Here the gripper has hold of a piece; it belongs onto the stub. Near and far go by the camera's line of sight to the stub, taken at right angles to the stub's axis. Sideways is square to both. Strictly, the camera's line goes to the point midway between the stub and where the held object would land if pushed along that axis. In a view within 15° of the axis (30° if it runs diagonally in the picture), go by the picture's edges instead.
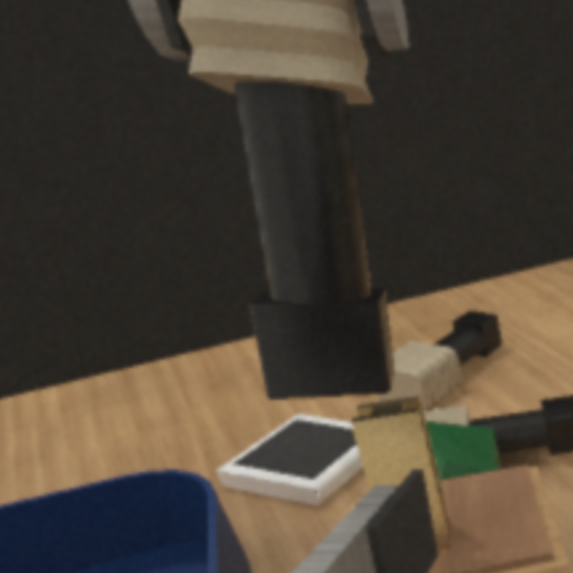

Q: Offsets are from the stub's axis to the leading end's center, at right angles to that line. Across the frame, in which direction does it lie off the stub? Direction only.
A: left

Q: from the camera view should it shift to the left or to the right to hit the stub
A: to the right

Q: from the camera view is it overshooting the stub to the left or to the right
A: to the left

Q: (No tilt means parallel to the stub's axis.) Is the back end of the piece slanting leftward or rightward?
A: It slants rightward.

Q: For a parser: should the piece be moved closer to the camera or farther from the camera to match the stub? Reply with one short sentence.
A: It should be moved farther from the camera.
